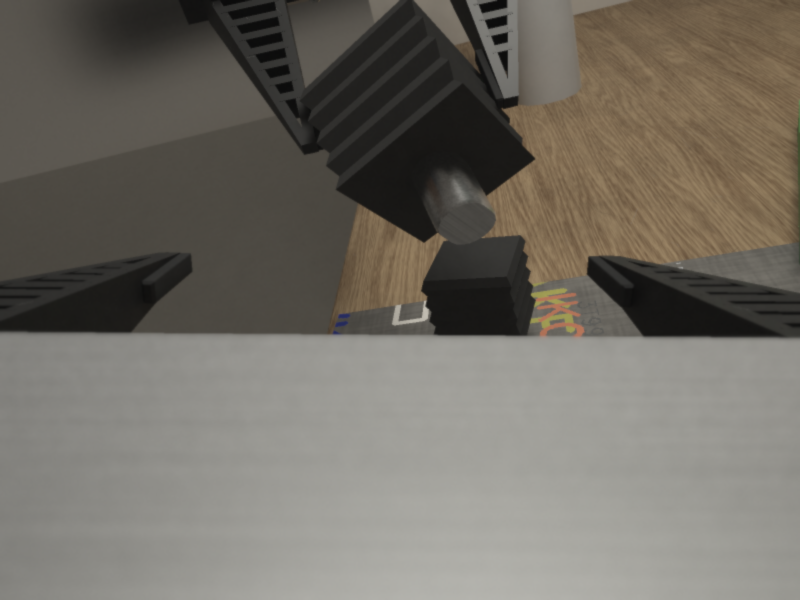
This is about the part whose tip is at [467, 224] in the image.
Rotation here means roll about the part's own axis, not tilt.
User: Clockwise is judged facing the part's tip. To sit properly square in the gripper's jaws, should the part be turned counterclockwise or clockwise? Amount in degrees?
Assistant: Clockwise, 31°
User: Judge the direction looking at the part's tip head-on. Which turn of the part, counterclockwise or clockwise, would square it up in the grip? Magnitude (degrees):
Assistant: Clockwise, 31°
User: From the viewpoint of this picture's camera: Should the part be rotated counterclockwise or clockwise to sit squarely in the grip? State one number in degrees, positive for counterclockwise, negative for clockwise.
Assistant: -31
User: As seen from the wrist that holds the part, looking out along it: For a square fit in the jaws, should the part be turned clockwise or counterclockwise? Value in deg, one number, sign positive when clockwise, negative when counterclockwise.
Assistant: -31
